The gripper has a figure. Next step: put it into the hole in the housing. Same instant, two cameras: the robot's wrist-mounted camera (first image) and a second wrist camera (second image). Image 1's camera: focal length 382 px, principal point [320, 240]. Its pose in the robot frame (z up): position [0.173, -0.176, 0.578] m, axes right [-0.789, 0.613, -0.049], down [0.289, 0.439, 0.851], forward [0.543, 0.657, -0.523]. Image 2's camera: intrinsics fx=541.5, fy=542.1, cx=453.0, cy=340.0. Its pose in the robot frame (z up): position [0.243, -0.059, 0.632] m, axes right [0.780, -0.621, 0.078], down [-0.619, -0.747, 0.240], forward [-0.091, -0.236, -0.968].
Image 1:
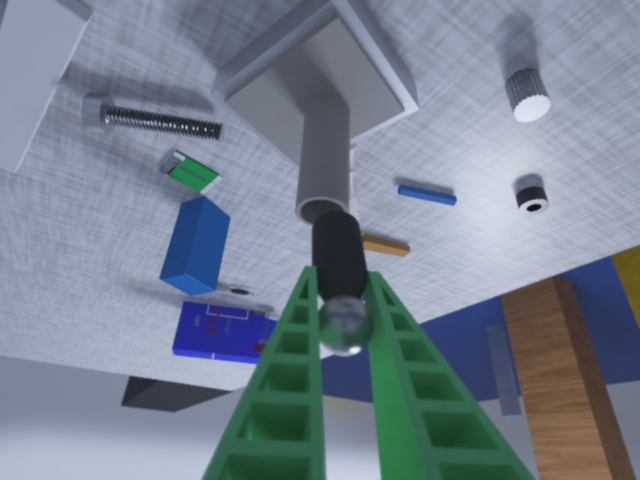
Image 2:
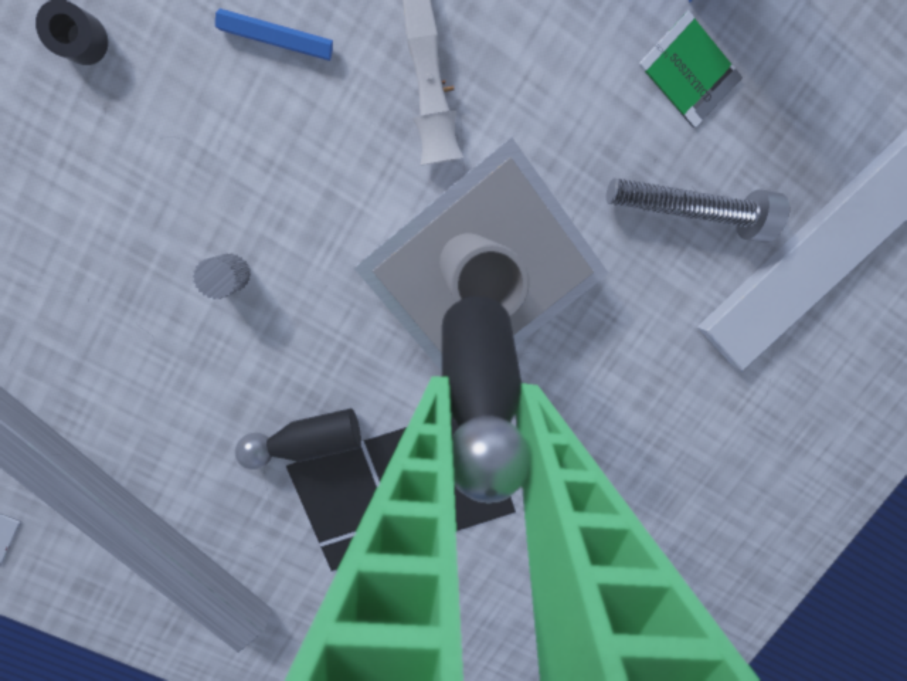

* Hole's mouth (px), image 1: [322, 213]
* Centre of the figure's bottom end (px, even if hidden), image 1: [335, 230]
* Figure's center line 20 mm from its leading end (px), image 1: [339, 269]
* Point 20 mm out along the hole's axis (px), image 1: [319, 260]
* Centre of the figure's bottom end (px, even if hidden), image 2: [476, 324]
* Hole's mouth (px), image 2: [490, 284]
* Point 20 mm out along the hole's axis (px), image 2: [503, 297]
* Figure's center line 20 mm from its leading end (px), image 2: [481, 379]
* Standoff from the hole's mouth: 12.3 mm
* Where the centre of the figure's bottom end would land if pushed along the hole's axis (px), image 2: [470, 314]
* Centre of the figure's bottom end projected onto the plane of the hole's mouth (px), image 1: [336, 201]

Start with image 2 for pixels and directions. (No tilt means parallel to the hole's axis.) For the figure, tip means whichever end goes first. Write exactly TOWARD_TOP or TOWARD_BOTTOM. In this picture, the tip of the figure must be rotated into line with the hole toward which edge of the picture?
TOWARD_BOTTOM

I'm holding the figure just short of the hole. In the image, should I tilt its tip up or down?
Down

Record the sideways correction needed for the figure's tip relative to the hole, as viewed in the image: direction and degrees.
Left, 3°

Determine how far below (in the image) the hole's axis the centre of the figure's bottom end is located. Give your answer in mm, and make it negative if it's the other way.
7.8

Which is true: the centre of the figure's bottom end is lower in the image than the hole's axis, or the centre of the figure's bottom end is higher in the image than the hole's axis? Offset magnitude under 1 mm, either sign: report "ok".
Lower

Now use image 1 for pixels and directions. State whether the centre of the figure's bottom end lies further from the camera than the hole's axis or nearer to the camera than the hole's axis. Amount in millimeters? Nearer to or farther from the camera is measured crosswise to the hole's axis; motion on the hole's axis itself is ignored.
Nearer, 7.7 mm

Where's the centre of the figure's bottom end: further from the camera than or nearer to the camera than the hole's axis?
Nearer

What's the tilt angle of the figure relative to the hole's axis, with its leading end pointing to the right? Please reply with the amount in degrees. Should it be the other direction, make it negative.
-3

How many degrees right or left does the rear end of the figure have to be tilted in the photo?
3° left.
